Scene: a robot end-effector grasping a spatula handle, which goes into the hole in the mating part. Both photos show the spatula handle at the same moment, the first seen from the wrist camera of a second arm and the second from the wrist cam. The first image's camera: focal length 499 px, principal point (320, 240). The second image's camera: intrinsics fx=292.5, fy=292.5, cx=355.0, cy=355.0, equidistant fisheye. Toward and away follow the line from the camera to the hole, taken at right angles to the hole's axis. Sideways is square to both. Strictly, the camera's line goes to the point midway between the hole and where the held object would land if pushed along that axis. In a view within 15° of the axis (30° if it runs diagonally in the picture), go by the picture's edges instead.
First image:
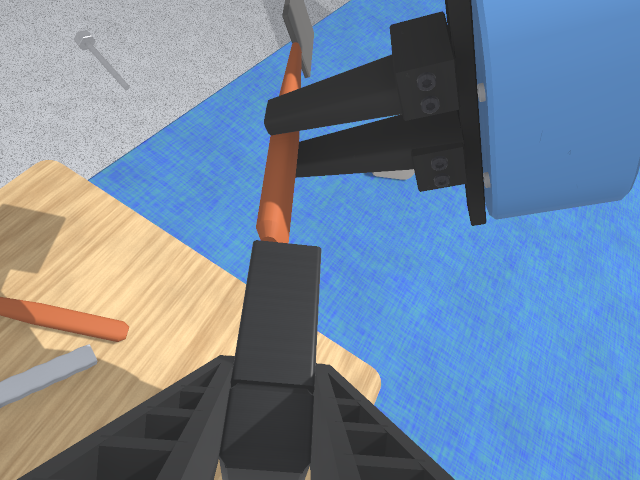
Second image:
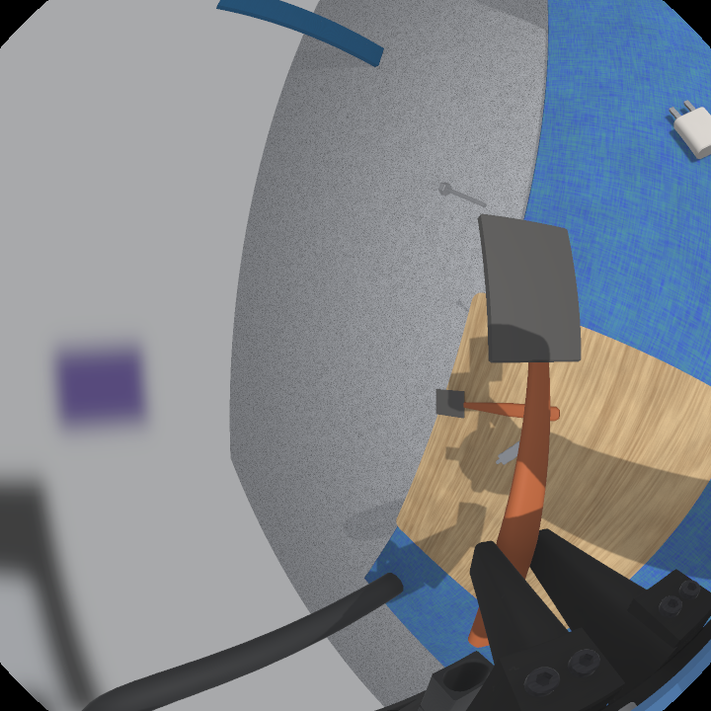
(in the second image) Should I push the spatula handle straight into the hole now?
No. Twist the spatula handle 23 deg anticlockwise, as seen from its tail end. Shift the spatula handle 9.2 mm toward the viewer. Then slide it straight in.
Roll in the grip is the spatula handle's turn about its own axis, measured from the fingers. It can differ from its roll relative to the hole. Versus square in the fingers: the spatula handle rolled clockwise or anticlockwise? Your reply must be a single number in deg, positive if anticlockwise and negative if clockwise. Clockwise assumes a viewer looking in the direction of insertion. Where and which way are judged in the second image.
0
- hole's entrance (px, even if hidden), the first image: (284, 270)
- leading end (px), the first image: (271, 245)
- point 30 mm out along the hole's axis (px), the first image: (293, 189)
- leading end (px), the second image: (482, 642)
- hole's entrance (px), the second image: (466, 674)
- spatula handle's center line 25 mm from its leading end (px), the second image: (498, 604)
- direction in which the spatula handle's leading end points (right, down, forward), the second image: [0.00, 1.00, -0.02]
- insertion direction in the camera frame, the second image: [0.00, 1.00, -0.02]
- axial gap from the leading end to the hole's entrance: 13.9 mm
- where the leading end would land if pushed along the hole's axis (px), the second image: (475, 659)
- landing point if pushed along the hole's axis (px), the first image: (266, 284)
